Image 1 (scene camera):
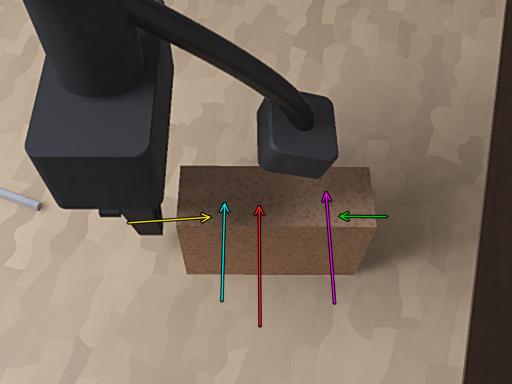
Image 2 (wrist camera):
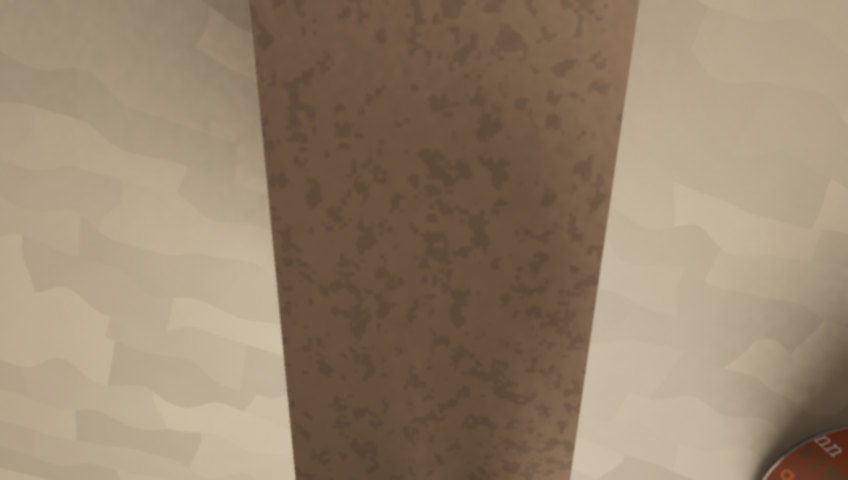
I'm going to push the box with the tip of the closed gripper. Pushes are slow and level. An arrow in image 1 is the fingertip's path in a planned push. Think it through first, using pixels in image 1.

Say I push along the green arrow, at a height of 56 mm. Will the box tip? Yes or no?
Center of mass: (272, 223)
Path: (386, 216) to (340, 216)
The push is 56 mm up, and the edge of the base is 67 mm past the center of mass.
Tipping takes table friction over about 1.2, and most tables have less.
Answer: No
